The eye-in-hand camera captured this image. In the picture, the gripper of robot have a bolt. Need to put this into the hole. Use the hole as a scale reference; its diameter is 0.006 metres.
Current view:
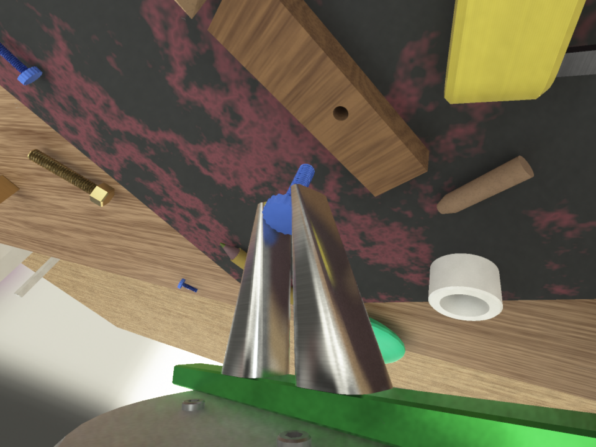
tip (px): (307, 170)
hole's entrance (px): (340, 113)
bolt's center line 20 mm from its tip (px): (285, 215)
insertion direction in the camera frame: [0.32, -0.73, 0.60]
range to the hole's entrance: 12.1 cm
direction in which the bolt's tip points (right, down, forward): [0.31, -0.71, 0.63]
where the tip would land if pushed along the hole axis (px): (335, 110)
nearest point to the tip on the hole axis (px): (313, 173)
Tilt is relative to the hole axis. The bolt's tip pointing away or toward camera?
away
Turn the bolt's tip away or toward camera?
toward
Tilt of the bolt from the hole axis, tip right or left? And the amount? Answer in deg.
0 degrees
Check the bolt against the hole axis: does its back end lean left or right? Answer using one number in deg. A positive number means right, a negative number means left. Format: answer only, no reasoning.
0
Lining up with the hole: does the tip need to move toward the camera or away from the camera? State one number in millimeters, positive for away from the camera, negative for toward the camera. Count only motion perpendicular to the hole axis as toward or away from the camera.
0
